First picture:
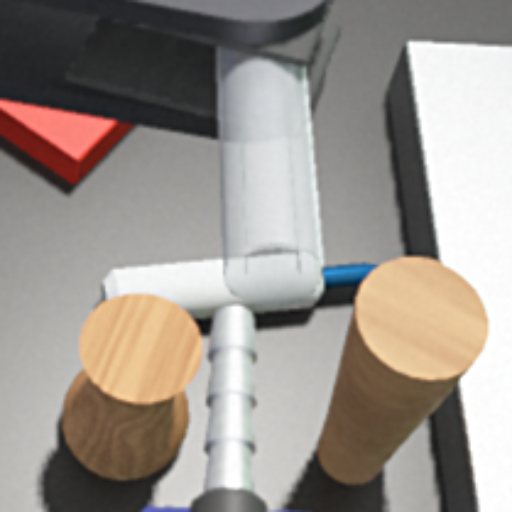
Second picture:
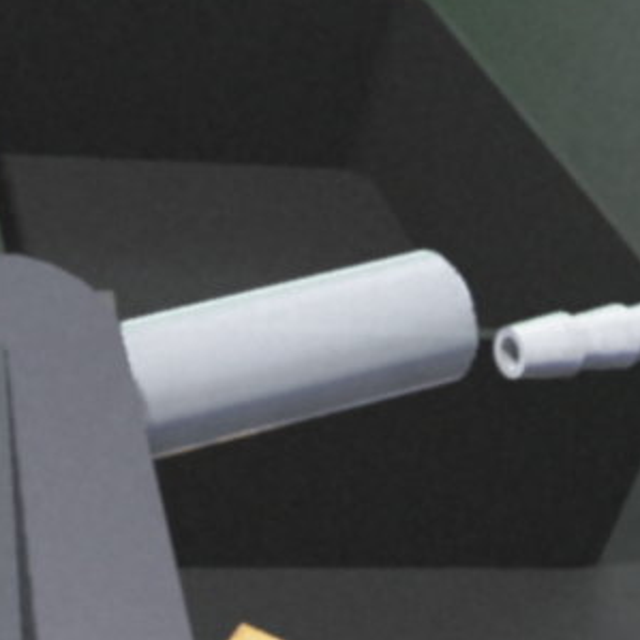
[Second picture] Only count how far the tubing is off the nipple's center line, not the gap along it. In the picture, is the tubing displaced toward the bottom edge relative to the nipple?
No
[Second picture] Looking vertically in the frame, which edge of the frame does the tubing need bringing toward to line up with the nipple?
The bottom edge
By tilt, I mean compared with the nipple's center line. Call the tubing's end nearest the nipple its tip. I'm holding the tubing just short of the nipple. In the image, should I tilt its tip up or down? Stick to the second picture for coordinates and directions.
Down
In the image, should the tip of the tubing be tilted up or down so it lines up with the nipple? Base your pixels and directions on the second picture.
down
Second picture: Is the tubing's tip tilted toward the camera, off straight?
Yes.
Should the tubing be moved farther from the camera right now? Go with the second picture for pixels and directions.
No
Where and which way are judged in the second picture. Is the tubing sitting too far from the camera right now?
Yes
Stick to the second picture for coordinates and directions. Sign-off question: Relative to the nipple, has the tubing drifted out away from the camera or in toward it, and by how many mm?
Out away from the camera, 1.6 mm
